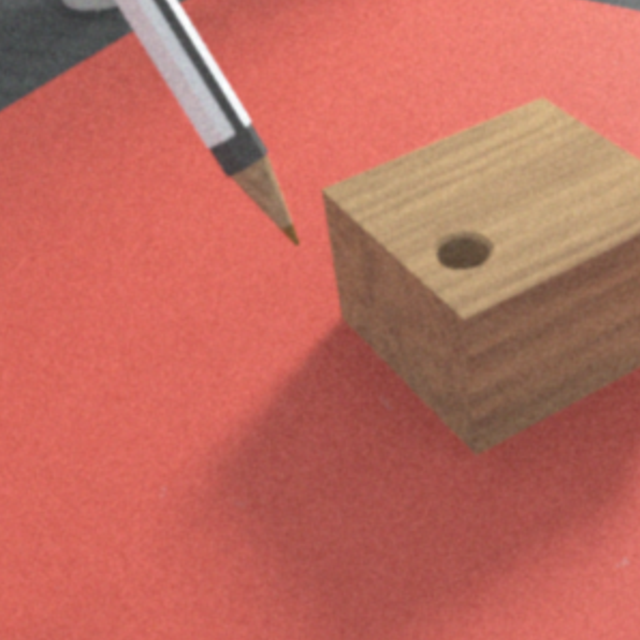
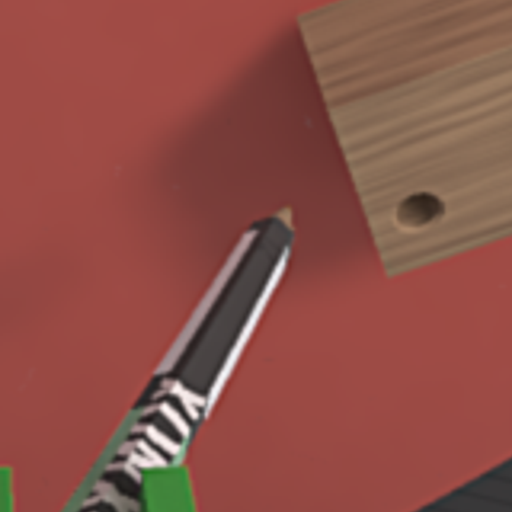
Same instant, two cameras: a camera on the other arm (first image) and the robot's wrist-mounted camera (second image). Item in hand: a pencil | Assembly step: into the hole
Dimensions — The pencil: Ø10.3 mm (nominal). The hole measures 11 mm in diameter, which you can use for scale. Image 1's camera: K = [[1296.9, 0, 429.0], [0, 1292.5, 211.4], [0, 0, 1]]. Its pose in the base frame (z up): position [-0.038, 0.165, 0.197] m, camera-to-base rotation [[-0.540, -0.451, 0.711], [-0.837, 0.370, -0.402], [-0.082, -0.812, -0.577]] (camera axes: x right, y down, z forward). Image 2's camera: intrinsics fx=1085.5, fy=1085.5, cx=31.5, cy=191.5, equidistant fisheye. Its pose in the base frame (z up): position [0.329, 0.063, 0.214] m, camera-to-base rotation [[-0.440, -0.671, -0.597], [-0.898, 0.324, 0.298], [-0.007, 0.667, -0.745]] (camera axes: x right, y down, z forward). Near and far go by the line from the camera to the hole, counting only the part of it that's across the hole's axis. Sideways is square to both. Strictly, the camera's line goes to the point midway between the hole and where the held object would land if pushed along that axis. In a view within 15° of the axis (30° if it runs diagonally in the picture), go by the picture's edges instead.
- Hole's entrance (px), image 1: (462,250)
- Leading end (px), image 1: (298,245)
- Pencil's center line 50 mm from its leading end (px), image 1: (166,32)
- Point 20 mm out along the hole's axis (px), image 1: (455,168)
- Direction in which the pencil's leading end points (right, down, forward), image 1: [0.49, 0.84, 0.23]
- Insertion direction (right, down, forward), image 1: [0.08, 0.81, 0.58]
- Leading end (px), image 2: (288,208)
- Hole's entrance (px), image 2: (418,213)
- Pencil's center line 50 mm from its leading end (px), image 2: (238,296)
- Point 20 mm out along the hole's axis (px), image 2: (440,275)
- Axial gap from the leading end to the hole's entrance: 3.4 mm
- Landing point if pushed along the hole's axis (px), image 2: (285,197)
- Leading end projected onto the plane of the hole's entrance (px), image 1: (300,258)

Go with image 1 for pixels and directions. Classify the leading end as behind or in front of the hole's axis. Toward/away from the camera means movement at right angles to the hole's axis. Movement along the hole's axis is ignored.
Behind

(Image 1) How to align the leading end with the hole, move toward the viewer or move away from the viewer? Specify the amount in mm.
Toward, 4.4 mm

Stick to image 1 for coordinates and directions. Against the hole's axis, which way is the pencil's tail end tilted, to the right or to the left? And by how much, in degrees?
Left, 23.0°

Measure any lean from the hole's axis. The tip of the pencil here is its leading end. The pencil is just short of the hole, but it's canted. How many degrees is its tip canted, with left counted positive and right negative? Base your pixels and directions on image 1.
-23.0°

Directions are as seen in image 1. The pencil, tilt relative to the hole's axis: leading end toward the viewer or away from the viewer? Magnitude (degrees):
Toward, 22.2°

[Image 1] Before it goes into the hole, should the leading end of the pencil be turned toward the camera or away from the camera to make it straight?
away

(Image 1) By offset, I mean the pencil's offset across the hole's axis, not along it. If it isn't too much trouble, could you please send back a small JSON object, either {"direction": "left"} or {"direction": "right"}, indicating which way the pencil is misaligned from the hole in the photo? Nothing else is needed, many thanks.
{"direction": "left"}

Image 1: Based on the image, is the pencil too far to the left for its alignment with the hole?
Yes
